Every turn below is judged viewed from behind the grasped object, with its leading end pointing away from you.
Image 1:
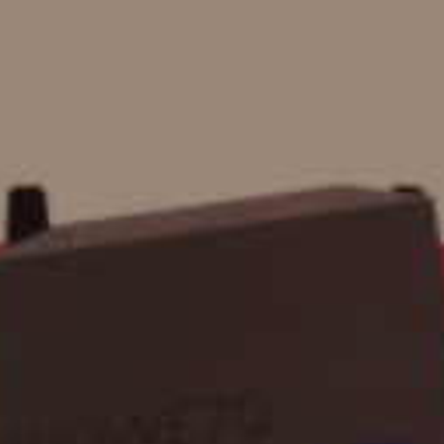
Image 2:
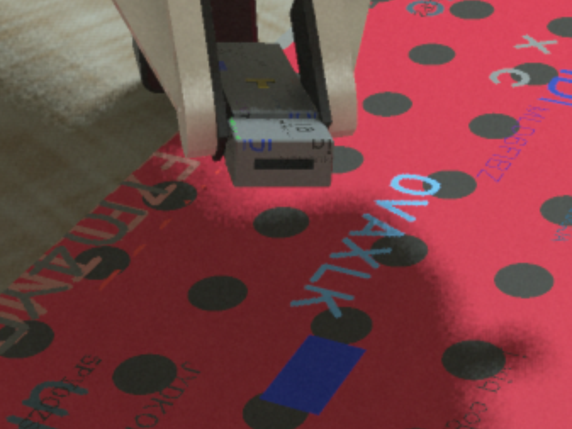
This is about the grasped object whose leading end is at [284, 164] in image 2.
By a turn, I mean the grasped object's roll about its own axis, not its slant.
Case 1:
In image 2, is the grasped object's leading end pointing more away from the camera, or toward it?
Toward

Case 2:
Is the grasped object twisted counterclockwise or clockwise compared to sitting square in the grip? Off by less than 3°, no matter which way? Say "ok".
Counterclockwise
